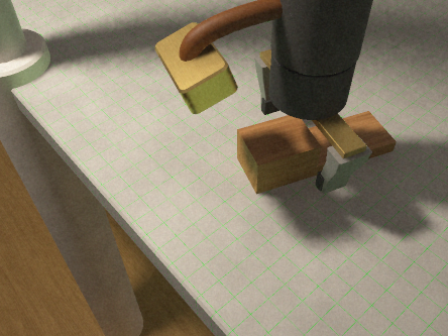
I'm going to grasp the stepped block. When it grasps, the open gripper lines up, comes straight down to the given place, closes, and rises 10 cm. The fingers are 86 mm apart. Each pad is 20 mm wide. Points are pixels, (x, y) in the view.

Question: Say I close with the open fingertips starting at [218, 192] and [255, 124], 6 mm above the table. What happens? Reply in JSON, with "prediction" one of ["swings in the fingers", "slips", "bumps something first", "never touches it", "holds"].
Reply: {"prediction": "slips"}
